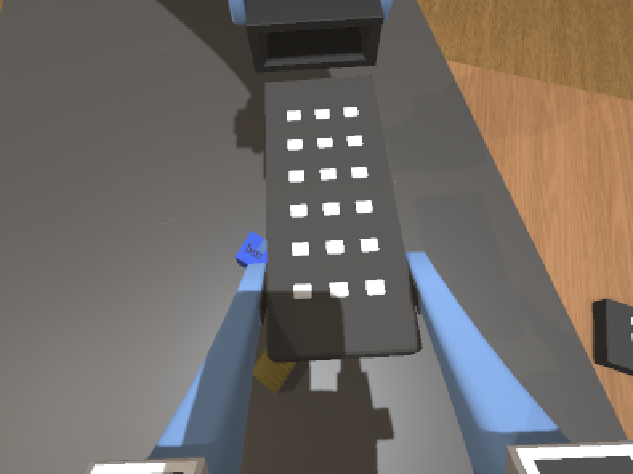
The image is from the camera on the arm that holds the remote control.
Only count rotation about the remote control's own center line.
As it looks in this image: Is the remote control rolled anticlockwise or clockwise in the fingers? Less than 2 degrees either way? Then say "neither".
Clockwise

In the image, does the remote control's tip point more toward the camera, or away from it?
Away
